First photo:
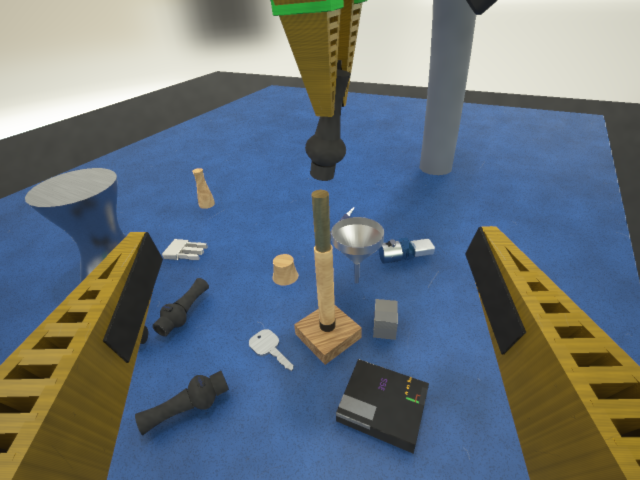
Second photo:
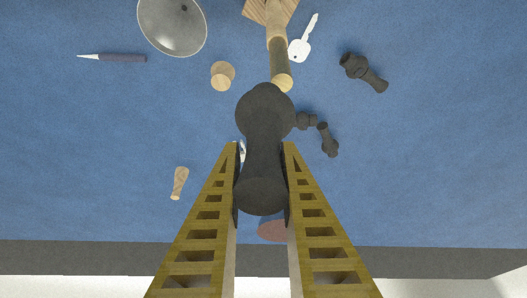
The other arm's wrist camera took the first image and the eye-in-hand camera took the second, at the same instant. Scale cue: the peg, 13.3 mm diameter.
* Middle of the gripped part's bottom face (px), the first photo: (322, 175)
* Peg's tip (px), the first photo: (320, 193)
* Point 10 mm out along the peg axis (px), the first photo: (319, 182)
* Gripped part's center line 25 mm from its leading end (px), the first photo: (326, 144)
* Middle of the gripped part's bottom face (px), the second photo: (266, 97)
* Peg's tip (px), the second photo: (281, 83)
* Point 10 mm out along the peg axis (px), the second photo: (282, 93)
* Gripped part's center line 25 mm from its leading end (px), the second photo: (264, 120)
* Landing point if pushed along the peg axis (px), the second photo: (265, 86)
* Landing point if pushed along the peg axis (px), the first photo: (322, 187)
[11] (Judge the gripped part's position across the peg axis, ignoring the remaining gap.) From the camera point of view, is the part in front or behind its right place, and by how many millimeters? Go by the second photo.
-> Behind, 1.2 mm
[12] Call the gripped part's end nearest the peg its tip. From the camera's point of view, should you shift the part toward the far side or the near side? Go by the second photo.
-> The near side
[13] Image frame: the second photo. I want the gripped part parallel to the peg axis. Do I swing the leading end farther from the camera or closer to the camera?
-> Closer
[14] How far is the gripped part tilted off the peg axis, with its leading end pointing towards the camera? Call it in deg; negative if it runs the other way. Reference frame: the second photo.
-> -10
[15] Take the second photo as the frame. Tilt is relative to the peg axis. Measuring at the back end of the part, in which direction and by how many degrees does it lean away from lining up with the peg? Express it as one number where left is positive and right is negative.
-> +2°
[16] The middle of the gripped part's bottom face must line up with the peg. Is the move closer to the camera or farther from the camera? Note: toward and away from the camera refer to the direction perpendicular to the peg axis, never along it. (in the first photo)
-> Closer
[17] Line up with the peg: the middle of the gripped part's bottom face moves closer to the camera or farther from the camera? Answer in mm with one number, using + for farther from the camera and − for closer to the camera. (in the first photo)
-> -9.4
